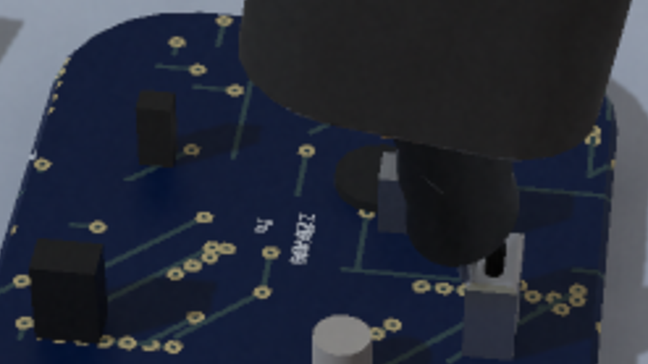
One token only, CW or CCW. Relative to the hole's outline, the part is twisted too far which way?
CW
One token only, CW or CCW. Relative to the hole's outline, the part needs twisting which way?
CCW
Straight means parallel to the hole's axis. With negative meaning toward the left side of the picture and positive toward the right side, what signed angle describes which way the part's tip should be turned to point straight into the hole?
-7°
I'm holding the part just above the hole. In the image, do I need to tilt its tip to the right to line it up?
No
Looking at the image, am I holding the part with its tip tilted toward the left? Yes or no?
No
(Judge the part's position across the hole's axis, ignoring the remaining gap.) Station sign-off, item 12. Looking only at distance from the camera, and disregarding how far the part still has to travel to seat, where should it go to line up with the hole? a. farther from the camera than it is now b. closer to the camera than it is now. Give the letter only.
a
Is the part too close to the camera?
Yes.
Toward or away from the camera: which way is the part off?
Toward the camera
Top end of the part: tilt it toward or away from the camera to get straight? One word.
away
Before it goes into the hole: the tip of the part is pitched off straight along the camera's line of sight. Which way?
Away from the lens
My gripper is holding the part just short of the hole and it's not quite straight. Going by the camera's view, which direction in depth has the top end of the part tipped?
Toward the camera
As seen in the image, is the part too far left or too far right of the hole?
Too far left
